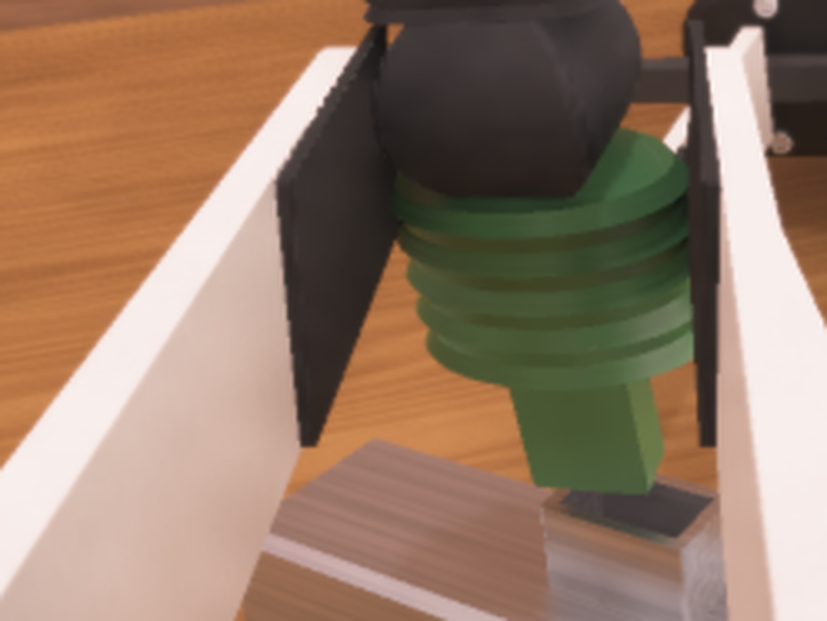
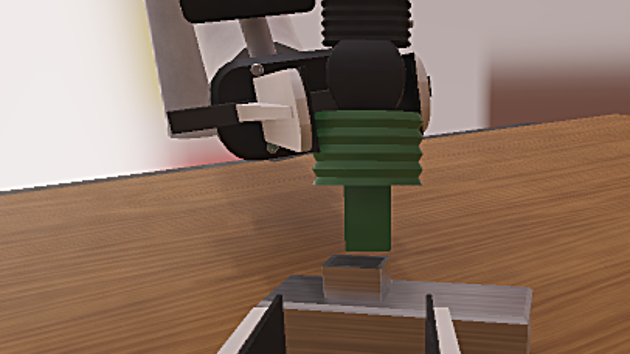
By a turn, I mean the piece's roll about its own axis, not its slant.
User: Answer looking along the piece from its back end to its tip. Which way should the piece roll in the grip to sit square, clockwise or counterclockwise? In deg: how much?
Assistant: Counterclockwise, 16°
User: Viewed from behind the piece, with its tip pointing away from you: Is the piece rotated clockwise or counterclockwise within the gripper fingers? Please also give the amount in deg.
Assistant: Clockwise, 16°
